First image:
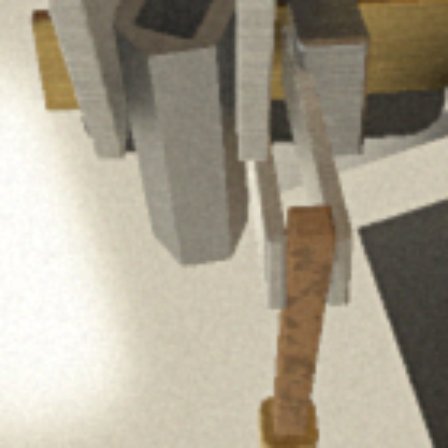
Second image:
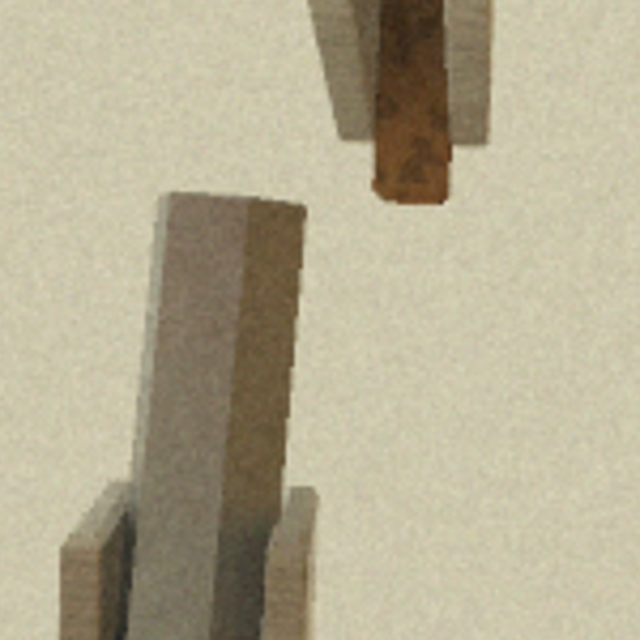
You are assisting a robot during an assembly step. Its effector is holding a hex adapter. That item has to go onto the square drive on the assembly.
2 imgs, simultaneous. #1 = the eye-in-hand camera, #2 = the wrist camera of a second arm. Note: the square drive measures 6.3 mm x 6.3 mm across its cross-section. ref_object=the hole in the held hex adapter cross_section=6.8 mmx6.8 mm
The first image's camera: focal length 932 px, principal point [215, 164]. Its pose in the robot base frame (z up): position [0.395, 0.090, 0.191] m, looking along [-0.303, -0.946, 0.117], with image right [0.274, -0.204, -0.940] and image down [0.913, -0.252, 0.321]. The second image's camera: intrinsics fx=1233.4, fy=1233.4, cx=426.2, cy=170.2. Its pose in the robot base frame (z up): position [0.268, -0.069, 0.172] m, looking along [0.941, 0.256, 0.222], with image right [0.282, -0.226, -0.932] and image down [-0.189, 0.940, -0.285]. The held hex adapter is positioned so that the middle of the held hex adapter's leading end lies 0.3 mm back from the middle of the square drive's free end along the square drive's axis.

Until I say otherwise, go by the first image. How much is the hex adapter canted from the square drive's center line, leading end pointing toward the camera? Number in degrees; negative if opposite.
0
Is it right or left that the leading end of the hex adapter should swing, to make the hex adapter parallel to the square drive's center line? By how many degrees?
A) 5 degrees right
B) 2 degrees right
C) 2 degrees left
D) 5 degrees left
C
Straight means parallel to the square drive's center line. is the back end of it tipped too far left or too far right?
left
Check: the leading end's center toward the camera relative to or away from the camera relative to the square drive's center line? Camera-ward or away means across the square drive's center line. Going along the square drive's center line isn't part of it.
Toward
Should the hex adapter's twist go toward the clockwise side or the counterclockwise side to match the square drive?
counterclockwise
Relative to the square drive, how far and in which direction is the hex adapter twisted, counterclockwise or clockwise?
It's twisted 24° clockwise.
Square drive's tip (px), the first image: [311, 221]
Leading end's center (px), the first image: [201, 228]
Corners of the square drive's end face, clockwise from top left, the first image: [291, 207], [328, 204], [333, 236], [295, 238]
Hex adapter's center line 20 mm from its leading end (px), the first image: [190, 142]
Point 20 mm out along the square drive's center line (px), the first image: [322, 134]
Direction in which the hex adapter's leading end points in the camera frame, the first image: [0.05, 0.58, 0.81]
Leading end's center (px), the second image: [231, 199]
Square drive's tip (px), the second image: [411, 202]
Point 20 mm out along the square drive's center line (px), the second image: [399, 438]
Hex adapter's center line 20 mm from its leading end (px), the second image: [210, 432]
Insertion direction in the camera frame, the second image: [0.05, -0.99, 0.10]
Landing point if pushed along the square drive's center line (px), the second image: [231, 195]
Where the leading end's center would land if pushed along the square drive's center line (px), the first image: [201, 229]
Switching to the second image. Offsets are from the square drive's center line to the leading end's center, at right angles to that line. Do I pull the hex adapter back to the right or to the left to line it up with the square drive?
right
